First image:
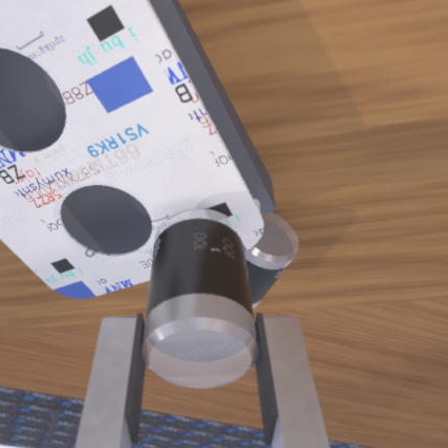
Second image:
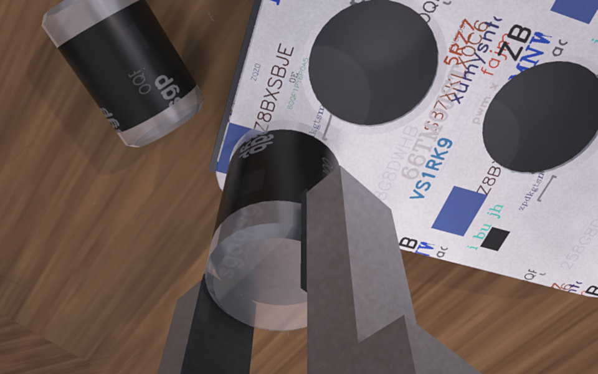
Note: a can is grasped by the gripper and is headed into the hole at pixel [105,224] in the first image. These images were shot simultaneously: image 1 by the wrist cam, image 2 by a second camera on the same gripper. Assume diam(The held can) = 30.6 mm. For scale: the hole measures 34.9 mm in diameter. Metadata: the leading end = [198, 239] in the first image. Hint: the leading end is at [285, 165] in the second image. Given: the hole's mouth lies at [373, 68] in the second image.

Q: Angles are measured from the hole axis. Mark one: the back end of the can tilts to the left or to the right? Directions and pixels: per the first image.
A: right

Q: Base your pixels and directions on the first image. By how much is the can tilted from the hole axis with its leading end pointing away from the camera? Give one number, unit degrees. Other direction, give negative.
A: 2

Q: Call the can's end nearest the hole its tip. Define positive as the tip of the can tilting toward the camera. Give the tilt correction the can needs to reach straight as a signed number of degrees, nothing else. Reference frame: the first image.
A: 2

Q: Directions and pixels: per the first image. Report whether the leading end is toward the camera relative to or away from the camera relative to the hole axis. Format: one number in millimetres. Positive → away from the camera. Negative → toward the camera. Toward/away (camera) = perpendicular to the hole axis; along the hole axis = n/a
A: -9.1

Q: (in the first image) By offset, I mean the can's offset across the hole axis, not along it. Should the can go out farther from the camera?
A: Yes

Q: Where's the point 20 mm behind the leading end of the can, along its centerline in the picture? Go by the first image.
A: [199, 282]

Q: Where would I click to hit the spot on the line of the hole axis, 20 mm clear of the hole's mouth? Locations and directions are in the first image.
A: [91, 264]

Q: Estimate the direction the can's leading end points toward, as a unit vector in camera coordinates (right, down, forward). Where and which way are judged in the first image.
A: [0.02, -0.60, 0.80]

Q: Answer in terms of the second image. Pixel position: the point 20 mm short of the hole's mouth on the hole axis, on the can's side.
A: [386, 95]

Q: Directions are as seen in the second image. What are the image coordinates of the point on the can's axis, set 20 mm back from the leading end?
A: [282, 209]

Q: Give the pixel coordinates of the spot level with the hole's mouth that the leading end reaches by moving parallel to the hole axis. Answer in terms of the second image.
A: [285, 154]

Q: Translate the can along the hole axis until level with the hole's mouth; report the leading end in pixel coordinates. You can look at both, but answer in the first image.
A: [199, 226]

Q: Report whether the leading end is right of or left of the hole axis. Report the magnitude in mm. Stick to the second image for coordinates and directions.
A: 28.5 mm left

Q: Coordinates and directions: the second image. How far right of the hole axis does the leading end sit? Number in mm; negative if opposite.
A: -28.5
